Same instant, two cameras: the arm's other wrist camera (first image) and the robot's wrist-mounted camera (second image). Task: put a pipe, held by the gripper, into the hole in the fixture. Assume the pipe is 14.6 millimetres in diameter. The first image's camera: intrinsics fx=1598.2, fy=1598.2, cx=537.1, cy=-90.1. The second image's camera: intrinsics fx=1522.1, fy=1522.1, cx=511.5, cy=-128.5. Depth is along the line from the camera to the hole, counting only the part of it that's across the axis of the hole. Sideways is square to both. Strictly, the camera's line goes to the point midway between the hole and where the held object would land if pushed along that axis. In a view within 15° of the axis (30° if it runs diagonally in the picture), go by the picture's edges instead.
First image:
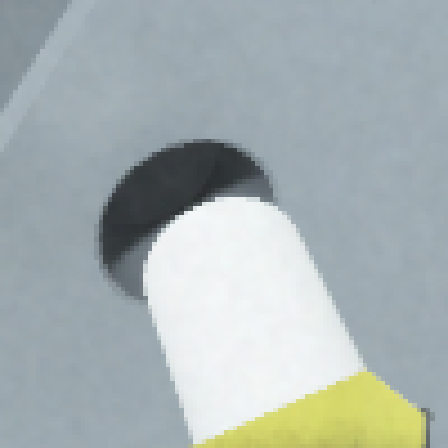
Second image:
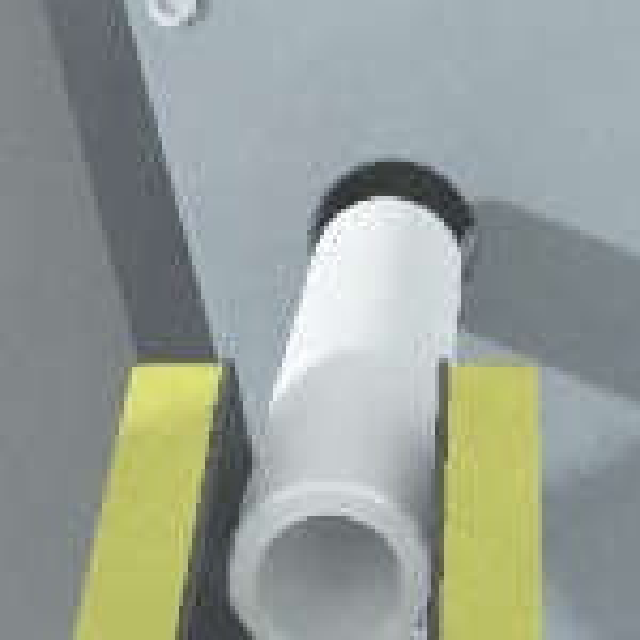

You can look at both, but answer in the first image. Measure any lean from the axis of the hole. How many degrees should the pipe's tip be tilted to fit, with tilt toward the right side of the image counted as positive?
-6°
